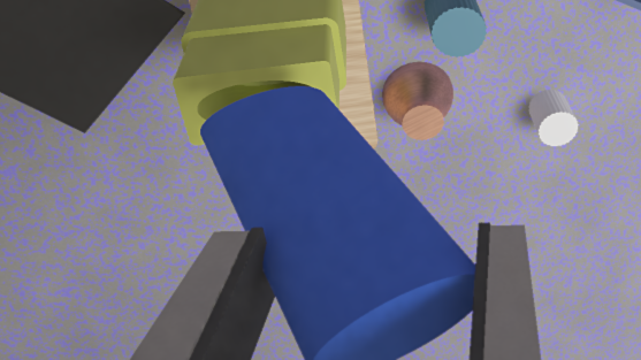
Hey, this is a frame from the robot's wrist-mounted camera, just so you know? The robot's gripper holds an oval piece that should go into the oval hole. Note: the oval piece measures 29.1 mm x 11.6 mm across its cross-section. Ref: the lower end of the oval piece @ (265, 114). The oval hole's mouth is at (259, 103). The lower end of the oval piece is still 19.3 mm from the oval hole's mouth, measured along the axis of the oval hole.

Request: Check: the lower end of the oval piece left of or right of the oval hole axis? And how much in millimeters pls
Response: Right, 1.8 mm
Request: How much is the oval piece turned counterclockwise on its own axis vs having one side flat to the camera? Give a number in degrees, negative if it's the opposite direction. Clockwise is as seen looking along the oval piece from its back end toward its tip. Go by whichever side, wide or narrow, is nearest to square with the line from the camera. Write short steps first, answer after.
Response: Across its tip, its midline runs from (201, 133) to (324, 96)
Square to the camera, that would run from (209, 148) to (319, 82)
So it's rolled about 17° clockwise
Answer: -17
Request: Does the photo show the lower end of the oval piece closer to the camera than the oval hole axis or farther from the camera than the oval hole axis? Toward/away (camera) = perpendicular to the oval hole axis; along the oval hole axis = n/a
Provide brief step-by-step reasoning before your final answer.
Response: Tip at (265, 114), oval hole at (259, 103)
Gap along the axis ≈ 19.3 mm
Pushed straight in, it lands at (272, 74)
Its miss has a component of 30.9 px closer to the camera
Scale that way ≈ 3.3 px/mm
Offset = 30.9 / 3.3 = 9.4 mm
Answer: Closer
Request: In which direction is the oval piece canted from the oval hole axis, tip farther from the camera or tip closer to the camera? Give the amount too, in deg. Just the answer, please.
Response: Farther, 11°
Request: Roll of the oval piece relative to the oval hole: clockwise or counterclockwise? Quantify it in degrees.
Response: 0°
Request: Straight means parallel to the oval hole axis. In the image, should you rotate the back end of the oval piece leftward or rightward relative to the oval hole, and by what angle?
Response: Leftward, 18°
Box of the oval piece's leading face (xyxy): [200, 86, 325, 143]
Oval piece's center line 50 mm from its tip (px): (338, 223)
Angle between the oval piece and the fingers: 33°
